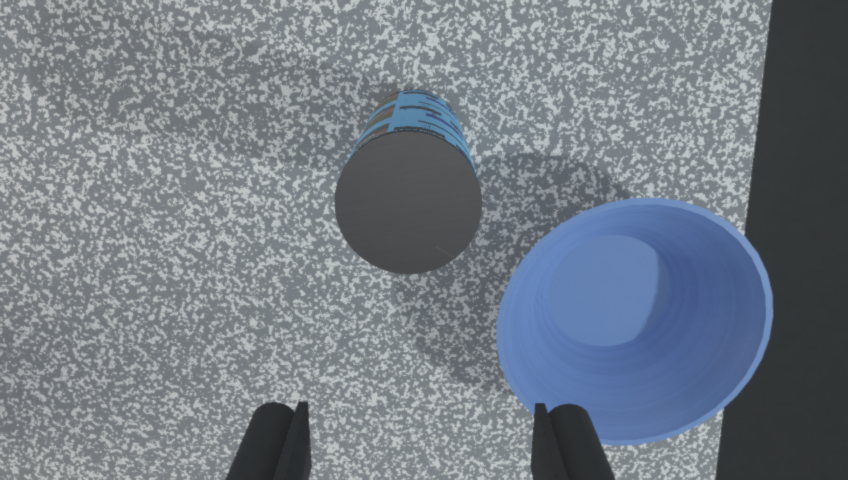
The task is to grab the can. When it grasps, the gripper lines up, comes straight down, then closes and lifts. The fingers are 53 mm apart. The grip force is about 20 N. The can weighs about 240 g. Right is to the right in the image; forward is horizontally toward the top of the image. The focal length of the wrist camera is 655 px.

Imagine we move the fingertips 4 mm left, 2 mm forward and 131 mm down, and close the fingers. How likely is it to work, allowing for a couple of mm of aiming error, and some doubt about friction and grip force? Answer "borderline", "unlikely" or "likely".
unlikely

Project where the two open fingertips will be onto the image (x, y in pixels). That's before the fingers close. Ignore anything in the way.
(350, 244) and (474, 245)

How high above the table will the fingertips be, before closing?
96 mm

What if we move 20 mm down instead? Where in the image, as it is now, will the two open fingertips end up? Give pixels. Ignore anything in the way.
(322, 390) and (520, 392)

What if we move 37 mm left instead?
(153, 433) and (375, 435)

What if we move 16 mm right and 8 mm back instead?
(379, 461) and (597, 463)

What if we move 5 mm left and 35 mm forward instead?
(280, 299) and (519, 300)
